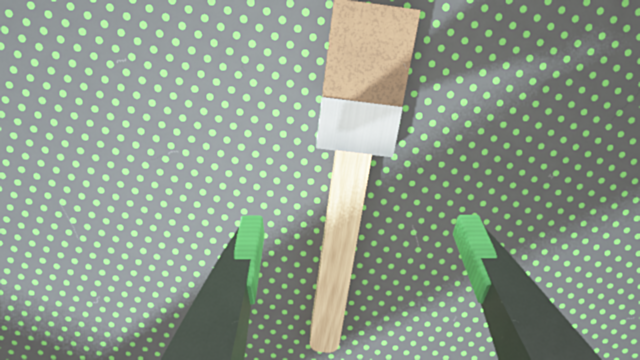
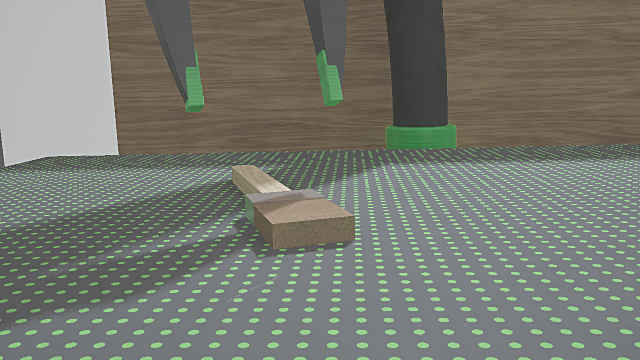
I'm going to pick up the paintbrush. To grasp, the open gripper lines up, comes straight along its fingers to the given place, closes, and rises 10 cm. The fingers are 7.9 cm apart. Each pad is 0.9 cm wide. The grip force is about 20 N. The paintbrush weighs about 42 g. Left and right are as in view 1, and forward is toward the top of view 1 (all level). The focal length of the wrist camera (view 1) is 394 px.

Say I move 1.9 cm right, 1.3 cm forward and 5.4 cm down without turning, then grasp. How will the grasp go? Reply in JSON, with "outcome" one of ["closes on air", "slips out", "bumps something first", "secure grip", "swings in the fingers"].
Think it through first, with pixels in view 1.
Open fingertips: (310, 160) and (458, 159)
Their height above the table: 0.8 cm
Way in: clear.
The fingers overlap it by 0.6 cm from their tips.
Width at the pads: 3.0 cm
Once gripped, the pads press on it about 5° from head-on.
Weight: about 42 g
Center of mass: (350, 167)
The pads can hold that.
Answer: {"outcome": "secure grip"}

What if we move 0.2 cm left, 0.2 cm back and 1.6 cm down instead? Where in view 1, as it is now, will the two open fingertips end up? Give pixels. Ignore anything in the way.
(263, 214) and (437, 213)

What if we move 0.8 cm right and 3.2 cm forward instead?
(280, 149) and (484, 149)

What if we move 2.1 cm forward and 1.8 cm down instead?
(266, 165) and (447, 164)

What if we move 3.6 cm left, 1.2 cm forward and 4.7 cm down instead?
(204, 164) and (357, 164)
